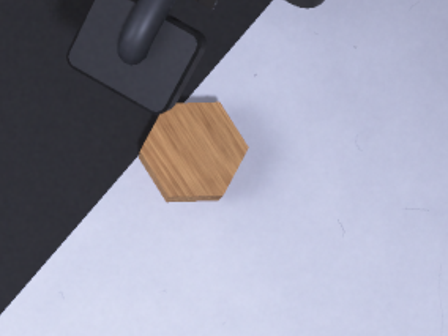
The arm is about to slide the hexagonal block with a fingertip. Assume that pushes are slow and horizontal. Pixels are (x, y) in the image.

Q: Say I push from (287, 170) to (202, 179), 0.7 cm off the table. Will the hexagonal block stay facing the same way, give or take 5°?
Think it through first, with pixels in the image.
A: In the image, it goes mostly left.
The center of mass is at (192, 153).
The push's line passes below the center of mass.
Pushing left, below the center of mass, turns it clockwise.
Answer: No
